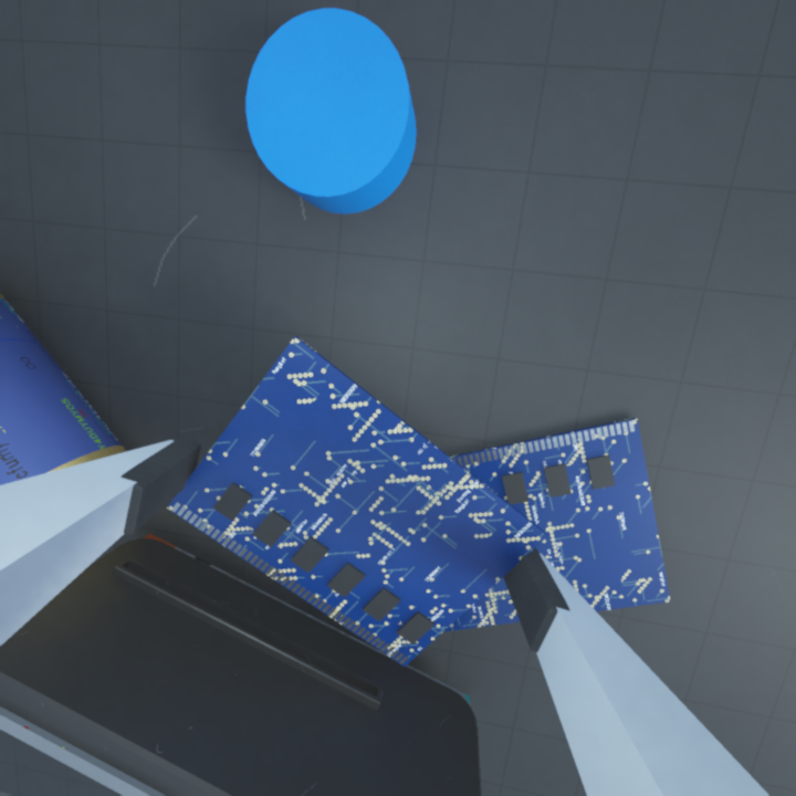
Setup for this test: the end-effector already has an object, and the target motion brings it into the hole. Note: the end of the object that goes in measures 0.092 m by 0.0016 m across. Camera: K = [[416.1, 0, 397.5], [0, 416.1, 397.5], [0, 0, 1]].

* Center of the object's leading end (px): x=292, y=590
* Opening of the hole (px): x=250, y=626
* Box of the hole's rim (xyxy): [124, 561, 376, 695]
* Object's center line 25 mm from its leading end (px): x=340, y=538
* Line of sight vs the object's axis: 49°
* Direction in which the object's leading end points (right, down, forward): [-0.63, 0.74, 0.24]
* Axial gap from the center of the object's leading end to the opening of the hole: 20.2 mm
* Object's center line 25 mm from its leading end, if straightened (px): x=321, y=526
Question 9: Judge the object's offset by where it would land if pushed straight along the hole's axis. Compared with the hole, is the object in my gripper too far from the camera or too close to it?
It's too close to the camera.
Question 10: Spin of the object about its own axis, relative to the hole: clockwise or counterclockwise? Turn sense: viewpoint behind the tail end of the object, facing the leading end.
Counterclockwise
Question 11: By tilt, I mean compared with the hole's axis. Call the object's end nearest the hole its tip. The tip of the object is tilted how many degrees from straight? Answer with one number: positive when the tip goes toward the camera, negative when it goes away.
-2°
